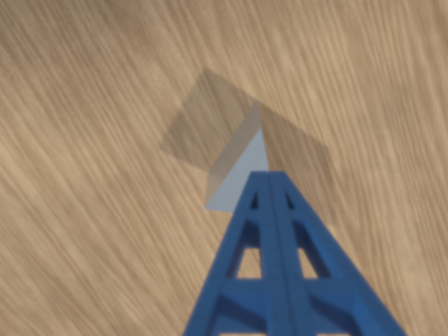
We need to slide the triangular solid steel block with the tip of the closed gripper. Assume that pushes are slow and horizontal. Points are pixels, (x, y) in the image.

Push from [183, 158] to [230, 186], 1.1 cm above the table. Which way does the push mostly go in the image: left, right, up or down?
right

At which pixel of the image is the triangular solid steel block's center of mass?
[246, 168]

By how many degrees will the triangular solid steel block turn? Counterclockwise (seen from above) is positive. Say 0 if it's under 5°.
46
